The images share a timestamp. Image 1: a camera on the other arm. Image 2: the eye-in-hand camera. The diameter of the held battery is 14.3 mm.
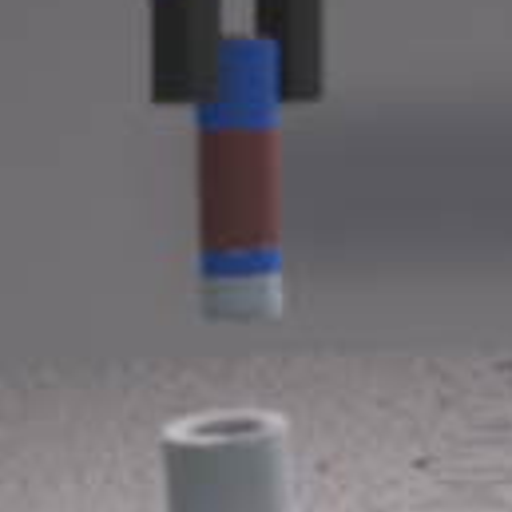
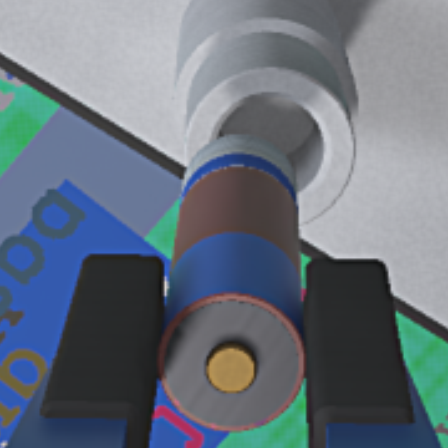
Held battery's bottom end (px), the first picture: [241, 316]
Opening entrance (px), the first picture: [224, 425]
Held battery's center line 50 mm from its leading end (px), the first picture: [234, 41]
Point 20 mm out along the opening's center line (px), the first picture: [216, 318]
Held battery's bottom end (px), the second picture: [239, 188]
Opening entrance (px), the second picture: [270, 151]
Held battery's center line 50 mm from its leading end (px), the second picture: [231, 364]
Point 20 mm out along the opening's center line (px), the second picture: [275, 202]
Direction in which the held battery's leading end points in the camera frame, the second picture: [0.01, -0.18, 0.98]
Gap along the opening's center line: 19.7 mm
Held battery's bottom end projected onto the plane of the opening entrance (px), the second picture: [237, 138]
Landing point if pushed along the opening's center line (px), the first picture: [249, 421]
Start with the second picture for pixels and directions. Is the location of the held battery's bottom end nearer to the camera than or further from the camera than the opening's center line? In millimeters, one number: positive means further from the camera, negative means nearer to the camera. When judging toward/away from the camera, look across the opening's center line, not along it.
-2.1
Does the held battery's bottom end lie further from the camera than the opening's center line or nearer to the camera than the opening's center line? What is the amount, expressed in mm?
Nearer, 2.1 mm
